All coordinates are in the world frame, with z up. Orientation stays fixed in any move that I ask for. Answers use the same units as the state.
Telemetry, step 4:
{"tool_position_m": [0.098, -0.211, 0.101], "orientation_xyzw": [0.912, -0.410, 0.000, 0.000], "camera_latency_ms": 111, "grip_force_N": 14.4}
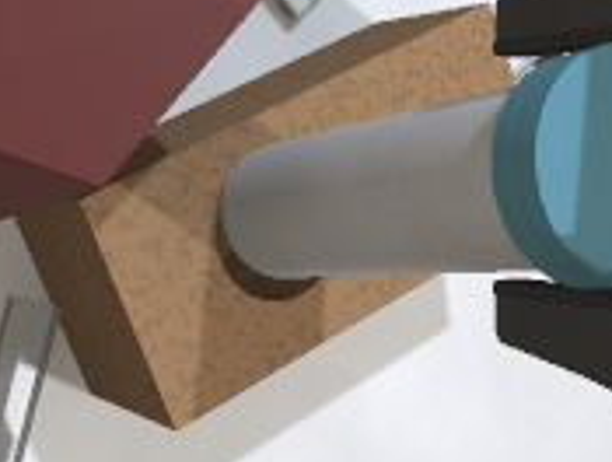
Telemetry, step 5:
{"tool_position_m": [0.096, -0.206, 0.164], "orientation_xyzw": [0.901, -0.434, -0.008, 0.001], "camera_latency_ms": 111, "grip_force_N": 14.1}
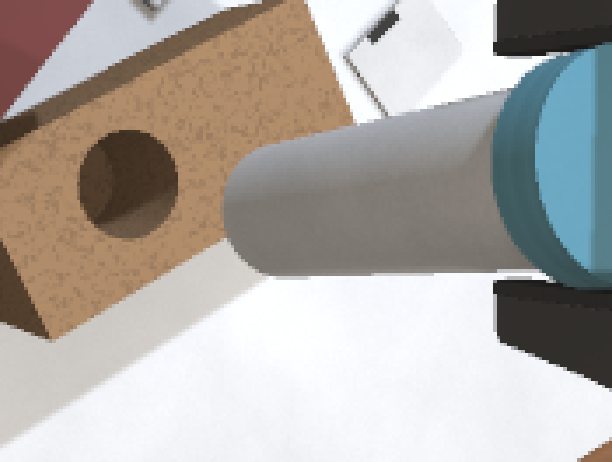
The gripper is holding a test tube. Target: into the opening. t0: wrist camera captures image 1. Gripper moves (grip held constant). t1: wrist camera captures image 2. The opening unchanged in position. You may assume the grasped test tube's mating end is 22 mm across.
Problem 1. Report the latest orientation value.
[0.901, -0.434, -0.008, 0.001]

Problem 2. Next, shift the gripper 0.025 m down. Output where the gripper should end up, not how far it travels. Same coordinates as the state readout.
[0.096, -0.206, 0.139]

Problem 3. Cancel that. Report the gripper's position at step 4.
[0.098, -0.211, 0.101]
